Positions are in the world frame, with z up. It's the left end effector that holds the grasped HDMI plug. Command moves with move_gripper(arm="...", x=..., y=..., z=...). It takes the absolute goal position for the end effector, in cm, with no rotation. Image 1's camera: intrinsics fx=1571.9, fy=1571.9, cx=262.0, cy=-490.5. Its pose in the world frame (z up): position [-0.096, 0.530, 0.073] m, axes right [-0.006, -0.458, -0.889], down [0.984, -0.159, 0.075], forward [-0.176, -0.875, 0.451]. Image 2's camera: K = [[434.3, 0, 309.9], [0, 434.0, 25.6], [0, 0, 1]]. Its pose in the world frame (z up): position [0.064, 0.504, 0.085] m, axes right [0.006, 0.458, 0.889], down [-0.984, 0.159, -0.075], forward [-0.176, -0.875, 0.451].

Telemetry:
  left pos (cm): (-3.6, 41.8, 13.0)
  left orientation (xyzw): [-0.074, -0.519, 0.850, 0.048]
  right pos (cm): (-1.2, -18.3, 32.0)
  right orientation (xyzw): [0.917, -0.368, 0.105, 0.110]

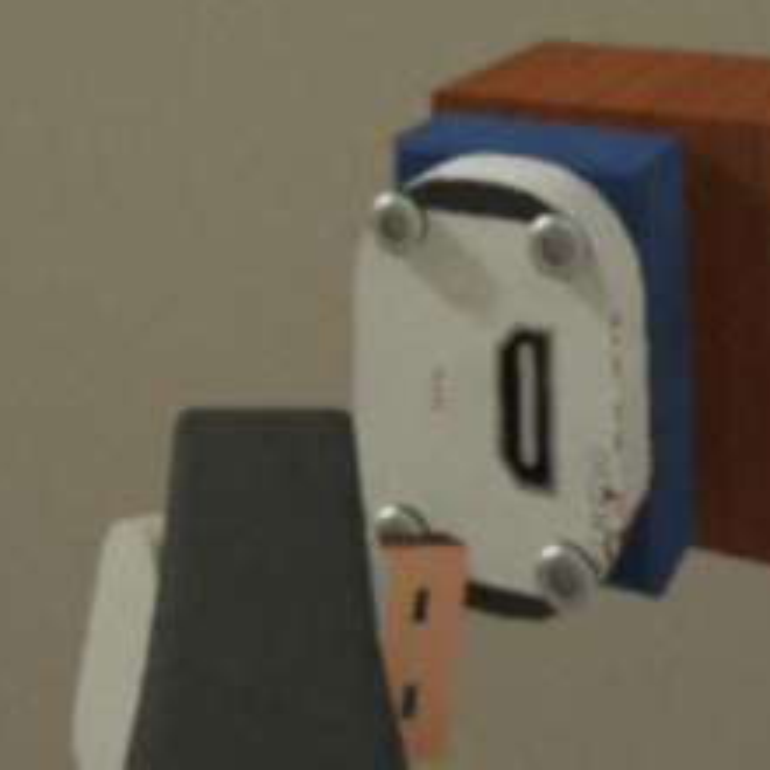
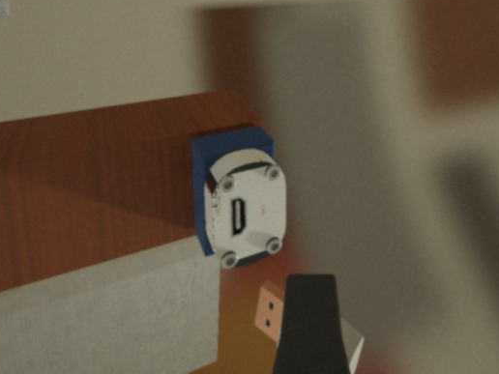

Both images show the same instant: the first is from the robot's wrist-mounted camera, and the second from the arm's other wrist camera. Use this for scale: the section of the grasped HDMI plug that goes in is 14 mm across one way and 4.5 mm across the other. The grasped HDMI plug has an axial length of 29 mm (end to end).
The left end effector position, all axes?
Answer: (-3.6, 41.8, 13.0)
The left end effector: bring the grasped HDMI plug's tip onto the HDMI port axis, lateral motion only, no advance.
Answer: move_gripper(arm="left", x=-3.8, y=41.8, z=13.7)
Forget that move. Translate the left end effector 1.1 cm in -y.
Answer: move_gripper(arm="left", x=-3.6, y=40.7, z=13.0)
